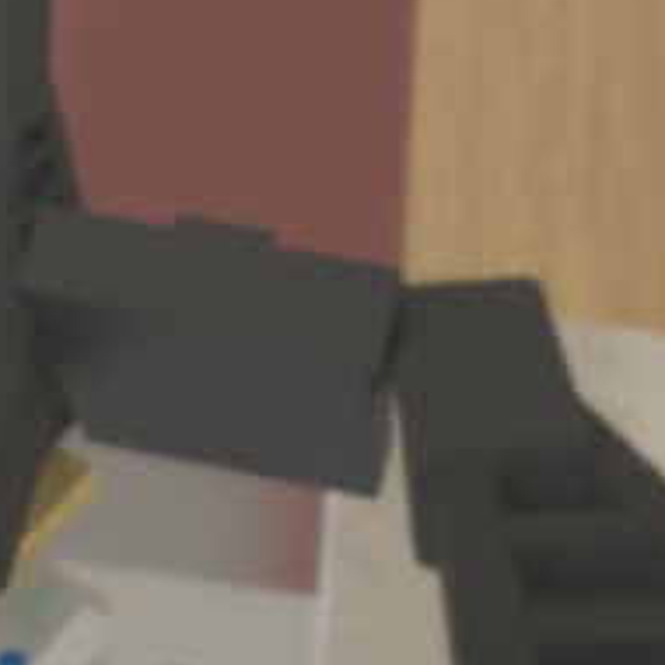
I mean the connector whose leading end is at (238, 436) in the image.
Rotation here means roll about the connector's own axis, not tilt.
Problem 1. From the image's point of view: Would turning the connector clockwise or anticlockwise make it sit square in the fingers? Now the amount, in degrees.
16° anticlockwise
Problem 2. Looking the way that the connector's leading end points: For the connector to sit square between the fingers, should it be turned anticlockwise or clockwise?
anticlockwise
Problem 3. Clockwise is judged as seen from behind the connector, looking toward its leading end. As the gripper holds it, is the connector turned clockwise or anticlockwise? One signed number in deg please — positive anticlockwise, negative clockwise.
-16
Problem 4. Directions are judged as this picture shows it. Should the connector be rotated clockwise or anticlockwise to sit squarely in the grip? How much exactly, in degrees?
16° anticlockwise
